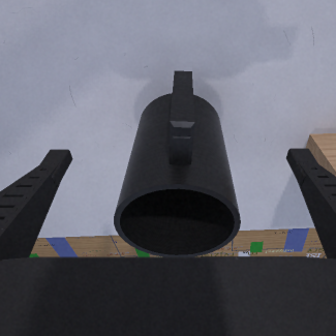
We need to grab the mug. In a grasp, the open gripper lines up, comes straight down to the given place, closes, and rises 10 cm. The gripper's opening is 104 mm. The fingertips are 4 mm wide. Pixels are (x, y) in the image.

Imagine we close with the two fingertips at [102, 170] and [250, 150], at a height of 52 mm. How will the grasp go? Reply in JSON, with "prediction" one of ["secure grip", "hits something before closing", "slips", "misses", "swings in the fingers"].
{"prediction": "secure grip"}
